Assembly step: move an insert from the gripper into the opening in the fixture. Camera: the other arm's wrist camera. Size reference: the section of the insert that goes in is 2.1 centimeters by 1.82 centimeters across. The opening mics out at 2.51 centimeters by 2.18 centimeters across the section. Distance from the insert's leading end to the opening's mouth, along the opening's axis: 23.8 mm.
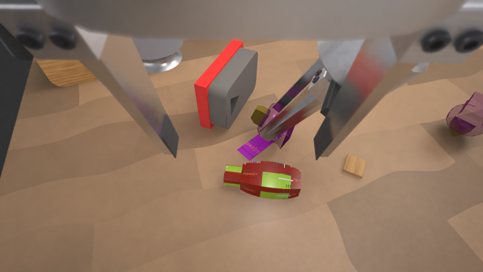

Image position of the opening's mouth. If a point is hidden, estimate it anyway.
(233, 103)

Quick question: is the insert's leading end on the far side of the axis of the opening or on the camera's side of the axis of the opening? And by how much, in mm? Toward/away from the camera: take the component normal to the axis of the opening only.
Hard to tell from this view: probably between 4.0 mm to the camera's side and 10.0 mm to the far side. A closer look or another angle would help.

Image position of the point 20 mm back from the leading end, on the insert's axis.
(271, 120)

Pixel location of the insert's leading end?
(254, 110)

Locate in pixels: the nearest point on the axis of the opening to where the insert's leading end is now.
(254, 110)

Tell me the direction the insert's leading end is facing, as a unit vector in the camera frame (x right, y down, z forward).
[-0.87, -0.50, -0.01]

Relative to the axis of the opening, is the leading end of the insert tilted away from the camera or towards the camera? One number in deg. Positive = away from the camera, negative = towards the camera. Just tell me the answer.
-14

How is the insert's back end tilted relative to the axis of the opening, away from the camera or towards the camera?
away
